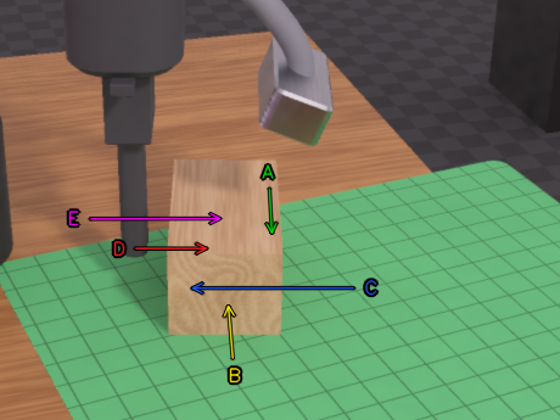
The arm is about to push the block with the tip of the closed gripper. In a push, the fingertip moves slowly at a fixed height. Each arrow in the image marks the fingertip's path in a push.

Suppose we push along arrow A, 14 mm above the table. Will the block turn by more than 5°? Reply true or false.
true
